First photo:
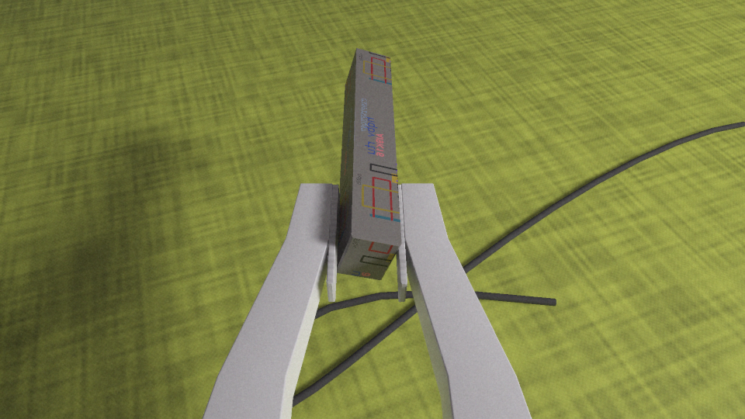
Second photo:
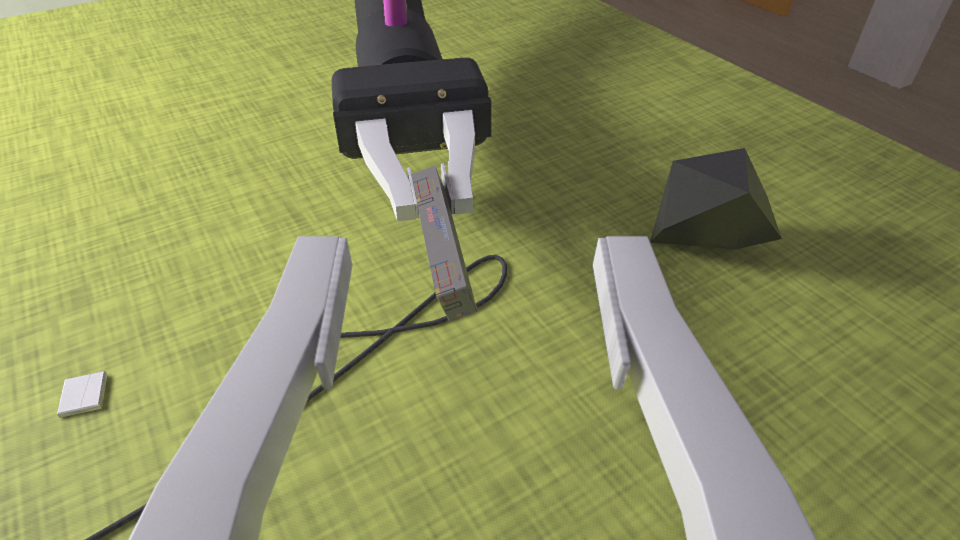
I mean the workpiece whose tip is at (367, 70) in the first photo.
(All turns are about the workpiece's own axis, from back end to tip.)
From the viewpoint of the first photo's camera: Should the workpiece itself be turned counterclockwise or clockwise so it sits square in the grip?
Counterclockwise
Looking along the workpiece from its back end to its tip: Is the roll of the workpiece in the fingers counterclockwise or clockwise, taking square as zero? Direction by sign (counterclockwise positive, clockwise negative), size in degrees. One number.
-16.5
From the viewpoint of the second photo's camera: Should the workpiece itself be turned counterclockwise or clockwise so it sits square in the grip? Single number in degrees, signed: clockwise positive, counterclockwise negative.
16.5
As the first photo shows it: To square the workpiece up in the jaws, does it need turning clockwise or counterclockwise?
Counterclockwise
